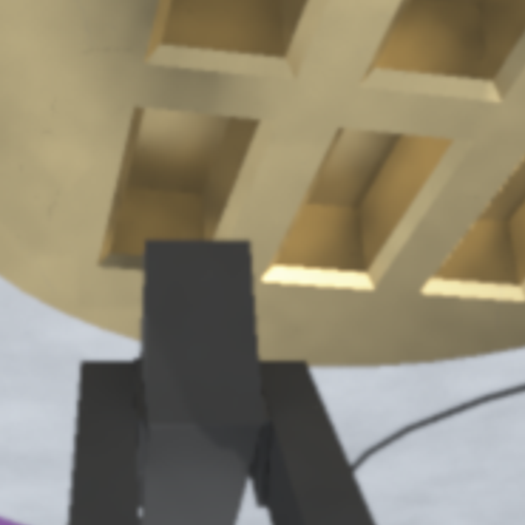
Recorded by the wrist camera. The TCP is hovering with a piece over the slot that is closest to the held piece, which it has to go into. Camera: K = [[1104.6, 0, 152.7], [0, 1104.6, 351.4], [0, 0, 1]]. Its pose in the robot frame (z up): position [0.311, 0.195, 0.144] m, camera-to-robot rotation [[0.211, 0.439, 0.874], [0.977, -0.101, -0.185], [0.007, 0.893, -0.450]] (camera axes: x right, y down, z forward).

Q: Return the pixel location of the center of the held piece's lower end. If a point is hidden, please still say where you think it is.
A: (189, 312)

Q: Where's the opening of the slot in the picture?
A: (178, 201)

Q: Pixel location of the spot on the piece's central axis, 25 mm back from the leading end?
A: (194, 462)

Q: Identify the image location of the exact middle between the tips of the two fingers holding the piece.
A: (191, 396)

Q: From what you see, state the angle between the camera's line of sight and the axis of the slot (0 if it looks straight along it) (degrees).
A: 56 degrees

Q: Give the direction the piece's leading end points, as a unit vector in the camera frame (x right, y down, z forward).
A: [-0.01, -0.87, 0.49]

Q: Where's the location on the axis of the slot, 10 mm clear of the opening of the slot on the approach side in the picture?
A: (179, 252)

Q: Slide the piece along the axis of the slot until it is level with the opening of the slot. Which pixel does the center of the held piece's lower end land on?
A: (185, 178)

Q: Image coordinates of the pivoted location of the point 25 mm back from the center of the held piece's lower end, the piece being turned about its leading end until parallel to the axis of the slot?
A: (193, 465)

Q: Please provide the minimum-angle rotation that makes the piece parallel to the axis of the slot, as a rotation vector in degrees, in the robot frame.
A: [1, 2, 0]

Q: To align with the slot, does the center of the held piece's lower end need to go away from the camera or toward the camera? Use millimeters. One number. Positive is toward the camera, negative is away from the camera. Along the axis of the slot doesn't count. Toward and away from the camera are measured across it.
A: -6.5

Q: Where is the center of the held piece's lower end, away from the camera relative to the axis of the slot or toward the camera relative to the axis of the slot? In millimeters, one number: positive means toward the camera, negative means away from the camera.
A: 6.5

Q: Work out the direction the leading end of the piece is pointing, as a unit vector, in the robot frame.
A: [0.04, -0.02, -1.00]

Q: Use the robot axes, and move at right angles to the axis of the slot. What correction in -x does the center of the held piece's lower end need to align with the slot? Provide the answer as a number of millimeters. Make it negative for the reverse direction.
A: -6.2

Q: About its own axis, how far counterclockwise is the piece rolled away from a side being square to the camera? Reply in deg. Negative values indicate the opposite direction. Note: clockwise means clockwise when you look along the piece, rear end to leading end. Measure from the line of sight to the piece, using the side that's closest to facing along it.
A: -4

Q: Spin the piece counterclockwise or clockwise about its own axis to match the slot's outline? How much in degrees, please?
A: Clockwise, 8 degrees

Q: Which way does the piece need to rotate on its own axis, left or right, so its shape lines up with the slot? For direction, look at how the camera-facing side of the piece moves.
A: Right
